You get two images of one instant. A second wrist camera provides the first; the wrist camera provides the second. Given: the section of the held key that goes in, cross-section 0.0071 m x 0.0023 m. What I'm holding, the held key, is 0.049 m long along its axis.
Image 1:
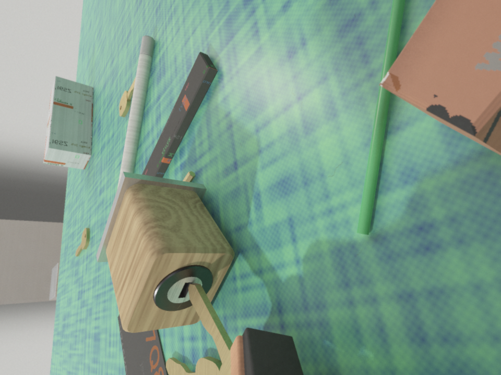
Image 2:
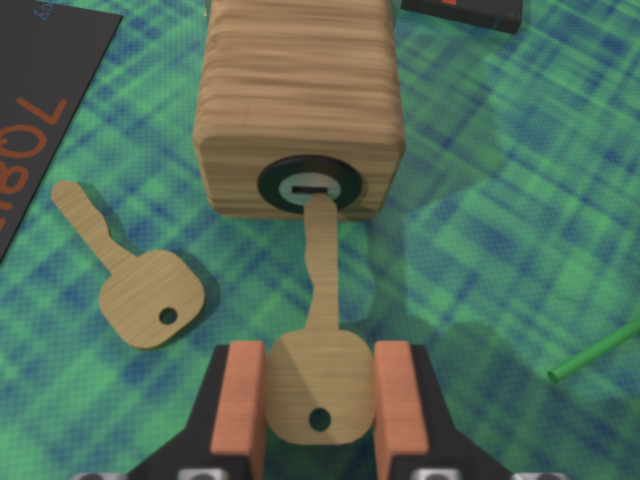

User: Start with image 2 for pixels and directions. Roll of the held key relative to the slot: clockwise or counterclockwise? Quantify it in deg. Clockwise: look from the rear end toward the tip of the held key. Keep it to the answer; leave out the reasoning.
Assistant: 4.6 degrees counterclockwise

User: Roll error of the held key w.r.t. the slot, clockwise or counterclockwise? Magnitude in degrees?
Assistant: 4.6 degrees counterclockwise

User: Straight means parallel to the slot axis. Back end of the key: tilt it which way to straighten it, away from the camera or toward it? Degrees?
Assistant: Toward the camera, 2.9°

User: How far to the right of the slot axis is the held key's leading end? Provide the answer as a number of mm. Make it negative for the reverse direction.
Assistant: 2

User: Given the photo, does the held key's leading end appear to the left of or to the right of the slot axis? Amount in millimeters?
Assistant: 2 mm right

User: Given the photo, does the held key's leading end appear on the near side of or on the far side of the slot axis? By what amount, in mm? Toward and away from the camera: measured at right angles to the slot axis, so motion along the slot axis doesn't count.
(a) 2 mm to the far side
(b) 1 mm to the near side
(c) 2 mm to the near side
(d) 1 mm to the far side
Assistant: a

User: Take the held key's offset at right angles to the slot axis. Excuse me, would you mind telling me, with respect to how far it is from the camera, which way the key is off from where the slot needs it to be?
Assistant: Too far from the camera

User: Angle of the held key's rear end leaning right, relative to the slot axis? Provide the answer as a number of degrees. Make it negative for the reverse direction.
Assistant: -0.3
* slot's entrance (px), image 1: [185, 290]
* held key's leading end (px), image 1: [191, 285]
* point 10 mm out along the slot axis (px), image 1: [194, 312]
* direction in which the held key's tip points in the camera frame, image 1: [-0.51, -0.53, 0.68]
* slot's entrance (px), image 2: [309, 190]
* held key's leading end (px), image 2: [320, 195]
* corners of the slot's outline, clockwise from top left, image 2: [291, 185], [328, 187], [327, 194], [291, 193]
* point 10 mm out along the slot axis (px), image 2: [309, 231]
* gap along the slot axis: 0 mm
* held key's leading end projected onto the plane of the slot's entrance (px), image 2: [319, 194]
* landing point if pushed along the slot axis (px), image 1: [191, 285]

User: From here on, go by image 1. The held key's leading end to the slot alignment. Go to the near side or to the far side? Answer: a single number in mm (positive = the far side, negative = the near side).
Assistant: 1
